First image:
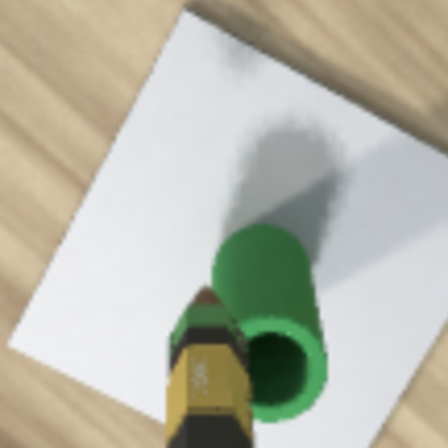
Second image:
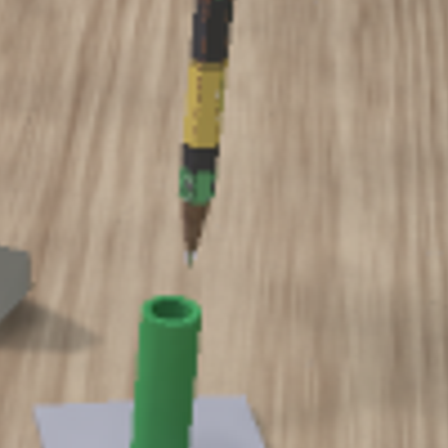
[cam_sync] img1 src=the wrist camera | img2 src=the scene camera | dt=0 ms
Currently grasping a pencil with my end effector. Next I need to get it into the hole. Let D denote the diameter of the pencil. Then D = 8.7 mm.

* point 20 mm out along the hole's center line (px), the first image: [277, 427]
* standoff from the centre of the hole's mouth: 3.4 mm
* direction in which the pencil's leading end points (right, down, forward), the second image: [-0.02, 0.75, 0.66]
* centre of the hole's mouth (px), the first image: [271, 370]
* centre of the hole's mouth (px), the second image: [171, 309]
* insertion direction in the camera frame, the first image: [-0.02, -0.42, 0.91]
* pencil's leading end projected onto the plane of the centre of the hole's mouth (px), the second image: [188, 280]
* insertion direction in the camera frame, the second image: [-0.01, 0.76, 0.65]
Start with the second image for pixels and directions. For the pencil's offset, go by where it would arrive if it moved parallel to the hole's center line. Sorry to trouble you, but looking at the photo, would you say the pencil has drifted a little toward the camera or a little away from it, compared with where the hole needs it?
away
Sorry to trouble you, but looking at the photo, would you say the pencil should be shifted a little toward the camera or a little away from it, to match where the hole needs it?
toward
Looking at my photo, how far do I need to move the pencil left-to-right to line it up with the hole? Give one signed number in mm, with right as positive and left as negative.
-3.3 mm
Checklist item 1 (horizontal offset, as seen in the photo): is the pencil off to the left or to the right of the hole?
Right
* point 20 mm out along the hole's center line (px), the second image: [178, 232]
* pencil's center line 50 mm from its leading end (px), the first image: [210, 438]
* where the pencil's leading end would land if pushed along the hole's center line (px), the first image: [205, 278]
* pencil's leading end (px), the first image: [205, 286]
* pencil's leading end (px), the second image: [189, 267]
